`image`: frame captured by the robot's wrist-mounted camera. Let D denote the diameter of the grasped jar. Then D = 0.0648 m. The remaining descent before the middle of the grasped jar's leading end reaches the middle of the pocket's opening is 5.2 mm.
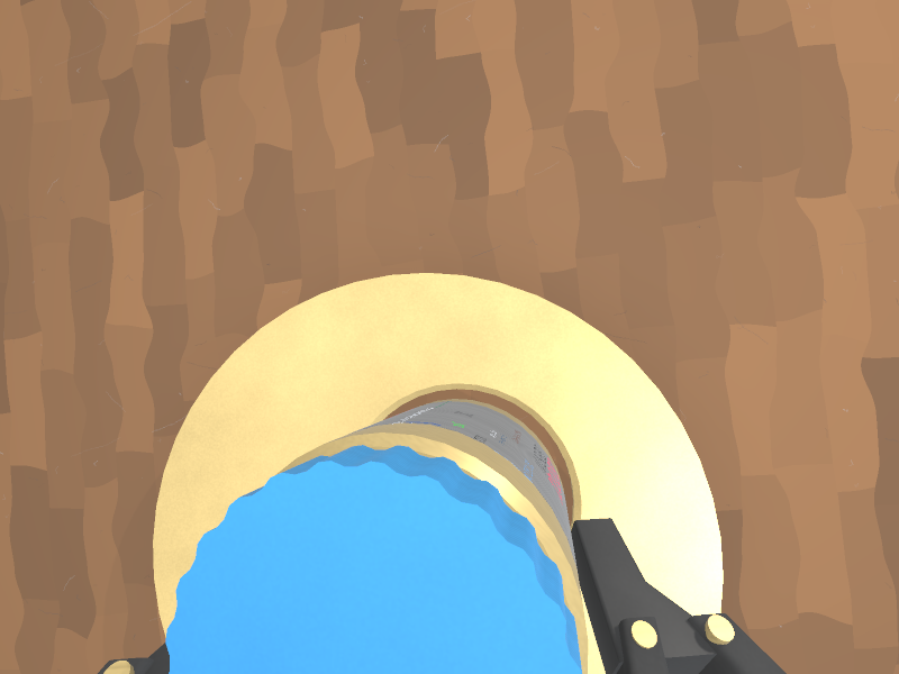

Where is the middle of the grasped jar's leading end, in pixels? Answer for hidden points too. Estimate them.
[459, 501]
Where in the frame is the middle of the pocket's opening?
[459, 503]
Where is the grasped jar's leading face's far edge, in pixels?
[440, 595]
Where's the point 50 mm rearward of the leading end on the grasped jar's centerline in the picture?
[417, 576]
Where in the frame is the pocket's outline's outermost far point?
[436, 614]
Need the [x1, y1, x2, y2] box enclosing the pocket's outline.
[348, 389, 575, 618]
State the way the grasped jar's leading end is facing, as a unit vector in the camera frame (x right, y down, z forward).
[0.20, 0.05, 0.98]
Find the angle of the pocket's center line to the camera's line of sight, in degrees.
19°
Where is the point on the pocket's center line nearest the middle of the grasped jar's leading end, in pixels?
[458, 509]
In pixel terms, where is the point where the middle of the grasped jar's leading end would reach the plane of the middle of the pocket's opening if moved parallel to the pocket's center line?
[460, 495]
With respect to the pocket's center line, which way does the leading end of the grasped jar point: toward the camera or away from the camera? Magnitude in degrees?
0°
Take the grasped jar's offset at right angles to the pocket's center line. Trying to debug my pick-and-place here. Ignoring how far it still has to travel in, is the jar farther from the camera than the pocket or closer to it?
Closer
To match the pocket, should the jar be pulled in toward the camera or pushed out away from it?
Pushed out
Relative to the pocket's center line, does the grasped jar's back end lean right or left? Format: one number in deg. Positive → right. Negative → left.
-6
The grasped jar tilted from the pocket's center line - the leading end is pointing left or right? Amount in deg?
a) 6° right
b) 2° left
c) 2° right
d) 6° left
a
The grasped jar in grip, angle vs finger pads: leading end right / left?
right
